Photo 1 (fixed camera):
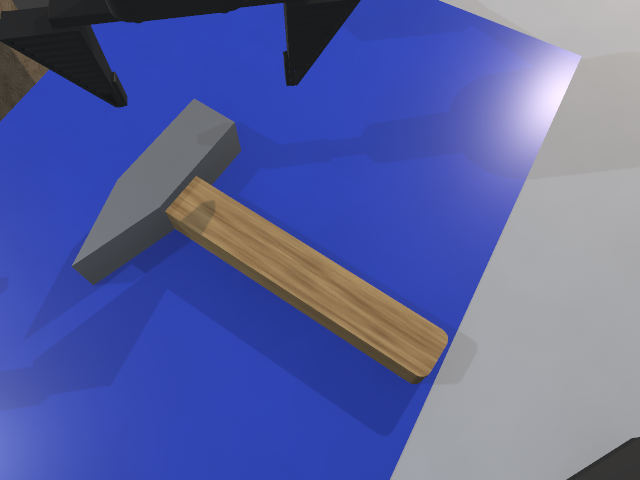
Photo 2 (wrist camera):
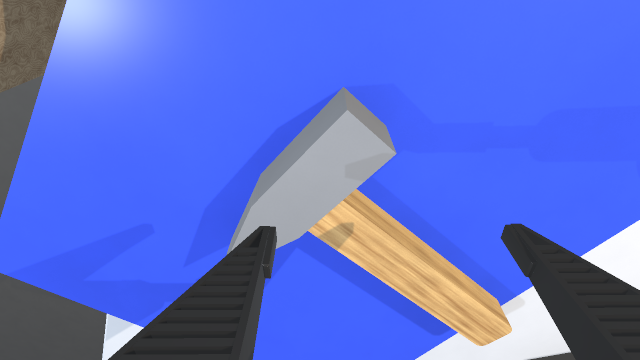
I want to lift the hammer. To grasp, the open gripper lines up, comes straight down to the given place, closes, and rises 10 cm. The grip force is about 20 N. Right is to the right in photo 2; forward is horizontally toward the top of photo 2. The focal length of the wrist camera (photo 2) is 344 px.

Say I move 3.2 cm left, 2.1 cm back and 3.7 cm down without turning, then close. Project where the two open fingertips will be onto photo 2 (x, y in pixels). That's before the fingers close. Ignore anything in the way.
(222, 214) and (388, 212)

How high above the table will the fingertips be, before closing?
3.4 cm

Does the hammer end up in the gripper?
No.
